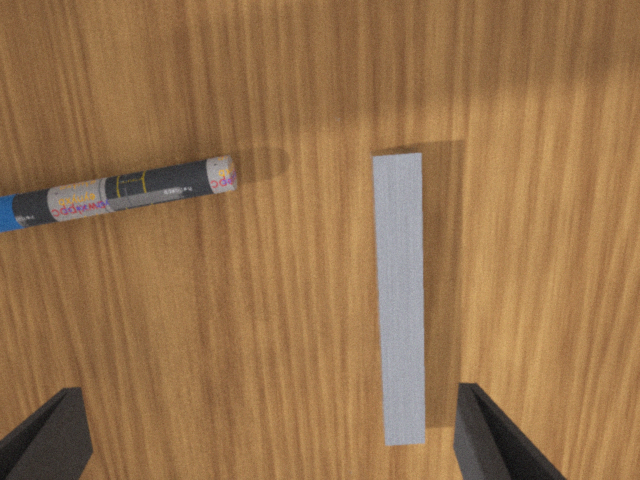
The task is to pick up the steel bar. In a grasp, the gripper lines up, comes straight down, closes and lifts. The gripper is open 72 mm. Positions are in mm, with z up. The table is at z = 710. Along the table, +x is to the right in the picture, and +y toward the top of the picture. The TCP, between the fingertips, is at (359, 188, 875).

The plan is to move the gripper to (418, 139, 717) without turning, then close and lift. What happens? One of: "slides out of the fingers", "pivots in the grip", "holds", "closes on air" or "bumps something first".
holds

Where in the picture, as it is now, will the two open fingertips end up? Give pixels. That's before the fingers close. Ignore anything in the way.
(346, 292) and (491, 290)
